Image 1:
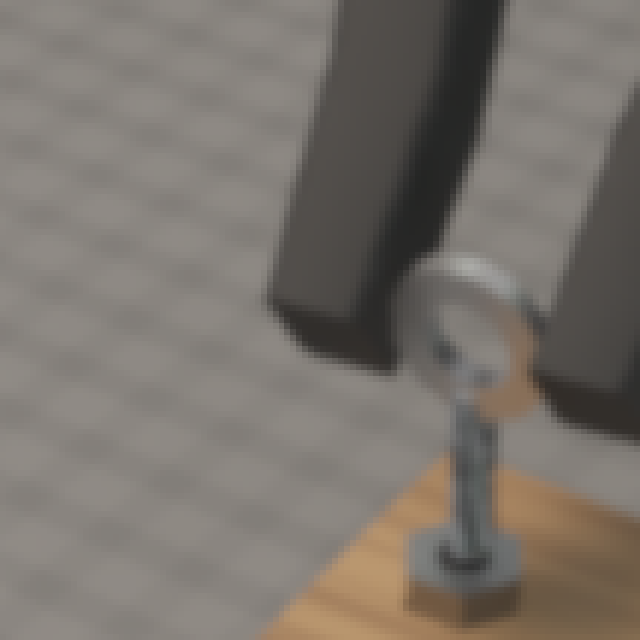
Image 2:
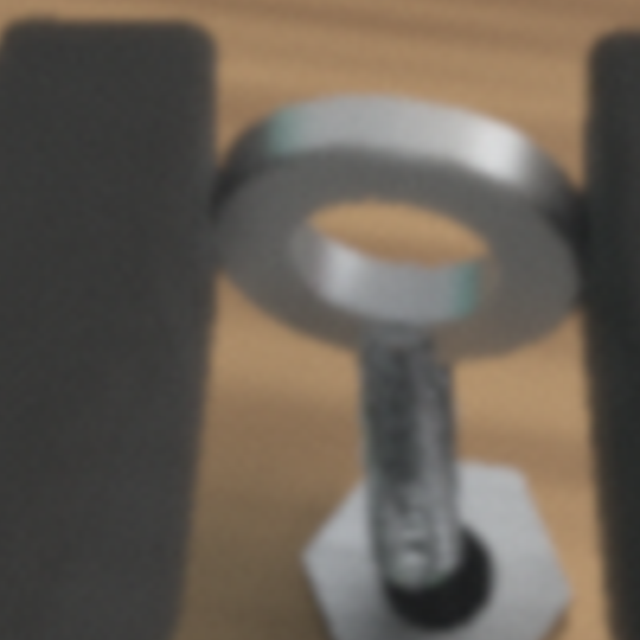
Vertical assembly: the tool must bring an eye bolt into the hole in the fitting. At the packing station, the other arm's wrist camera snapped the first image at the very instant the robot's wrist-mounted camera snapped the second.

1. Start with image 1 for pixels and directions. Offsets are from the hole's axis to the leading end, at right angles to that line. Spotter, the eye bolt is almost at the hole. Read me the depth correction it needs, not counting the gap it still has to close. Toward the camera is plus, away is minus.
-1 mm
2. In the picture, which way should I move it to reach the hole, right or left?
left
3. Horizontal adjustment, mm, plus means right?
-1 mm
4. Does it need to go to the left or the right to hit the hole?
left
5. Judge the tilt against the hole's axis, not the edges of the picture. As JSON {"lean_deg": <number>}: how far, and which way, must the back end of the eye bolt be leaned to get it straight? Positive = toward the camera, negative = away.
{"lean_deg": -8}
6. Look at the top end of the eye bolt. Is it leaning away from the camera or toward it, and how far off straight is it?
Toward the camera, 8 degrees
